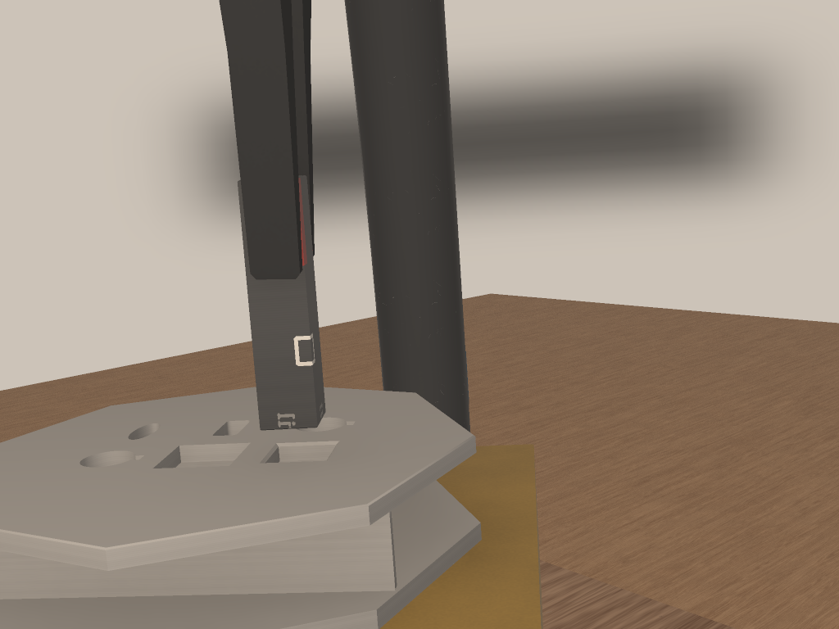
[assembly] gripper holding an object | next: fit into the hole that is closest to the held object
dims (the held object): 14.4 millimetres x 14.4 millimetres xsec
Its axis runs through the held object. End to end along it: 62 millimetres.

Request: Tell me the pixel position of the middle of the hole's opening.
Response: (300, 451)
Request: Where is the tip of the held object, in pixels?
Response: (293, 421)
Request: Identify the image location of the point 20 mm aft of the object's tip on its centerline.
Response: (287, 344)
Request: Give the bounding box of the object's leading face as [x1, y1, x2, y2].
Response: [260, 412, 325, 430]
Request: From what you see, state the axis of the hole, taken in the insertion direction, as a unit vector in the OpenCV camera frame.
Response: [0.07, 0.99, 0.16]
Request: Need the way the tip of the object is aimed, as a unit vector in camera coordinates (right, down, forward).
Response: [0.06, 0.99, 0.16]
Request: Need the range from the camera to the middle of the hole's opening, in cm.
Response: 26.5 cm
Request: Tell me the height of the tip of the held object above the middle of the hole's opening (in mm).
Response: 9 mm
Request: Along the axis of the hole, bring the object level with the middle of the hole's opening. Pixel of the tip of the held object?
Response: (297, 457)
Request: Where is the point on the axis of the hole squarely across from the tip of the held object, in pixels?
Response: (297, 416)
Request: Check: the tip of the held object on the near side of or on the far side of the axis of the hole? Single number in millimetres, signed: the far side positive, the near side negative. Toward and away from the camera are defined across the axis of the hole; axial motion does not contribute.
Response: -5
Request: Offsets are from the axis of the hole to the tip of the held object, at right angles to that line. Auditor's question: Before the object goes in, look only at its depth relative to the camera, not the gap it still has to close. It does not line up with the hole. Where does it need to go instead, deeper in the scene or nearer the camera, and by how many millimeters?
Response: Deeper in the scene, 5 mm
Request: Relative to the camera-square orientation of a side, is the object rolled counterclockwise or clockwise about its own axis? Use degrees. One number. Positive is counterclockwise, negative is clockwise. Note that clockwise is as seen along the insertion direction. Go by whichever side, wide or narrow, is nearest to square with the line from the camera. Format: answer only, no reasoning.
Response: -11
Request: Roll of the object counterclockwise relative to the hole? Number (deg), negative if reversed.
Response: 3
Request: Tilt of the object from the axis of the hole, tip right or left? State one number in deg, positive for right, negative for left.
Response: 0
